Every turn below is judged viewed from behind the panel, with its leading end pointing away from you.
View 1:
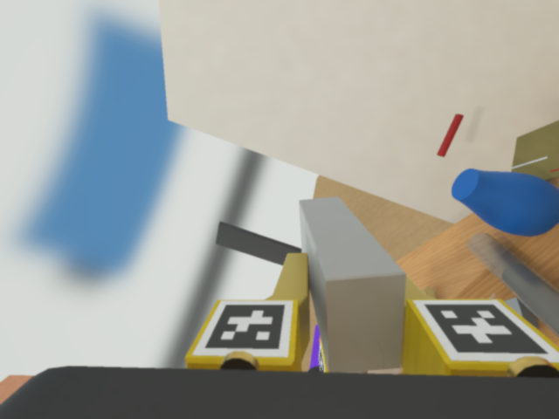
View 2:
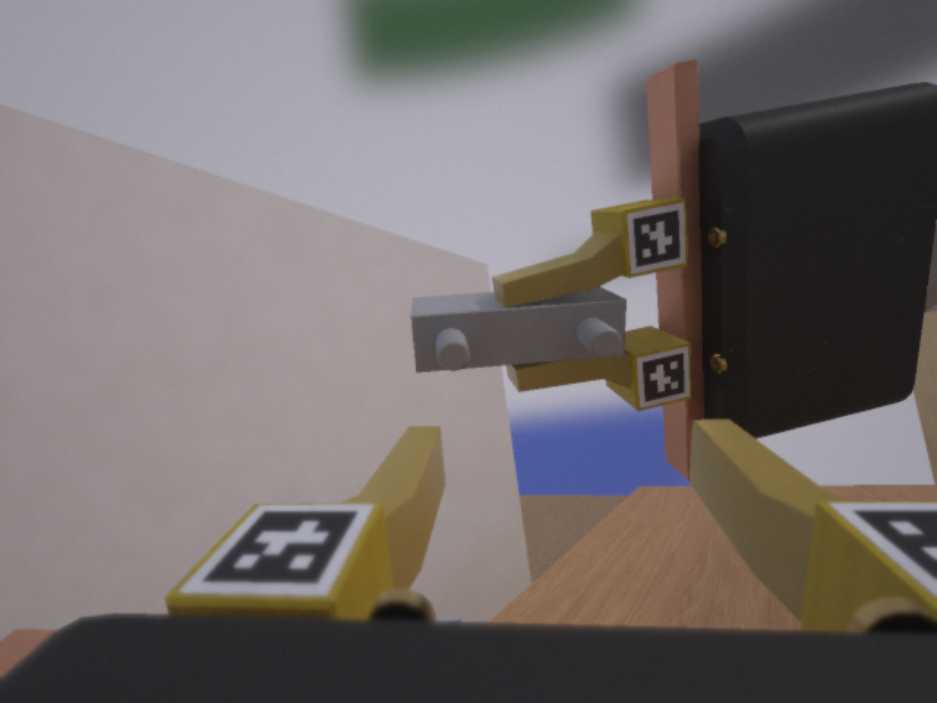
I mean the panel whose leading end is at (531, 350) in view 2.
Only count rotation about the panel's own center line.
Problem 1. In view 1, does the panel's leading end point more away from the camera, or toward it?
Away

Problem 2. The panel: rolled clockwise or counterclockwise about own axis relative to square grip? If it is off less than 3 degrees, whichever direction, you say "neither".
Counterclockwise
